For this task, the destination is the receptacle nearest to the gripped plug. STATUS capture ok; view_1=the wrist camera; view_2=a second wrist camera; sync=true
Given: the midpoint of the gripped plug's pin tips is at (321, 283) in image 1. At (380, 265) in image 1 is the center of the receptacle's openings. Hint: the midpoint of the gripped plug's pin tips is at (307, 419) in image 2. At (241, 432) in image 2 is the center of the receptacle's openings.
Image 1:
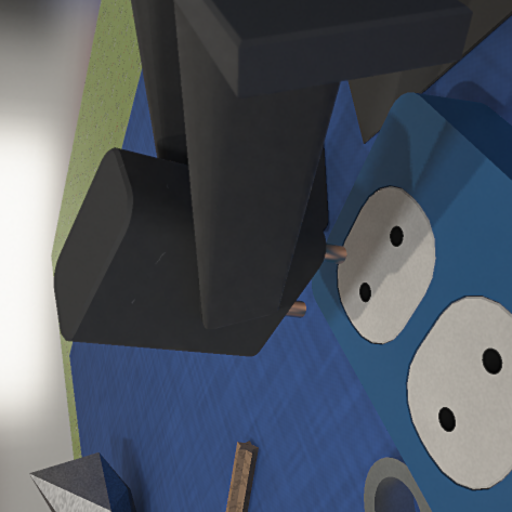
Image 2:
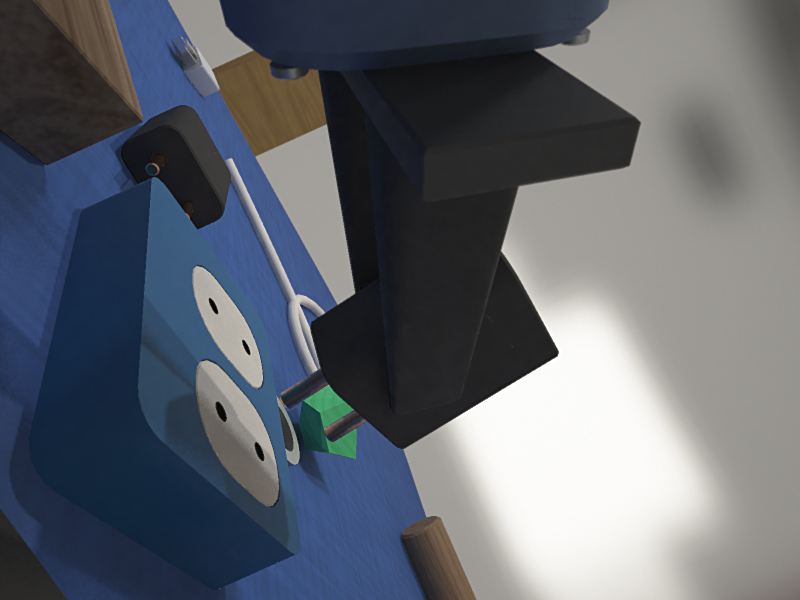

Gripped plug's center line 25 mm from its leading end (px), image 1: (237, 269)
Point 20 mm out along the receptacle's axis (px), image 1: (312, 263)
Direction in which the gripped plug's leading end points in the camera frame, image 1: [0.85, 0.19, 0.49]
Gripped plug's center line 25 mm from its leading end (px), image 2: (390, 367)
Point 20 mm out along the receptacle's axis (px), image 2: (316, 398)
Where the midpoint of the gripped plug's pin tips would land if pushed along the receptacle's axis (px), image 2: (252, 443)
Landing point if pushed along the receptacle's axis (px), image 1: (371, 283)
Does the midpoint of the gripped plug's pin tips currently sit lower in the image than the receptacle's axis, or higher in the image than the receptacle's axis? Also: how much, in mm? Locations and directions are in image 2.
3.7 mm lower
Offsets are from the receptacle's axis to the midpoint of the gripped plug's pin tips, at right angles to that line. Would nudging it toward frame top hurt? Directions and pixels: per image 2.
No
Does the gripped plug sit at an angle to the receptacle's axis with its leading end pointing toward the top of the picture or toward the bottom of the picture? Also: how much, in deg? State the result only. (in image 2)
7.5 degrees down
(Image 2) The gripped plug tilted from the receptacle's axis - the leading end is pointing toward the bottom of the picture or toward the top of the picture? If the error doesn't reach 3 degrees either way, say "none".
Down
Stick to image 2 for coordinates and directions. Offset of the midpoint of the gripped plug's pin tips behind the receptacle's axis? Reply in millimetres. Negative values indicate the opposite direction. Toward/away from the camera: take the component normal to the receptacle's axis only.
+4.8
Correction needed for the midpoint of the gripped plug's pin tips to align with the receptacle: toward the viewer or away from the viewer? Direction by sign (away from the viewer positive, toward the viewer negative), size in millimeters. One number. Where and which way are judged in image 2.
-4.8
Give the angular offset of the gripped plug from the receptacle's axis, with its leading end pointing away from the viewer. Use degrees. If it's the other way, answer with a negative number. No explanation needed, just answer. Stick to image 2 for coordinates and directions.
+7.5
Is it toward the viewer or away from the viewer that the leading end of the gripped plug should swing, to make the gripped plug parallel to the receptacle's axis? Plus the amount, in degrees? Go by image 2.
7.5 degrees toward
